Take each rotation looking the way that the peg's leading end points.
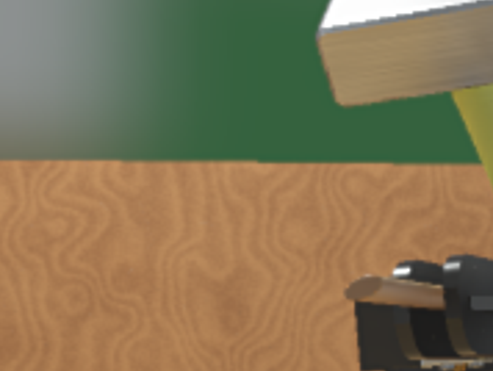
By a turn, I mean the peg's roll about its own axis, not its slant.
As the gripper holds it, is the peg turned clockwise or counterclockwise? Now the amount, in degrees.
clockwise, 14°
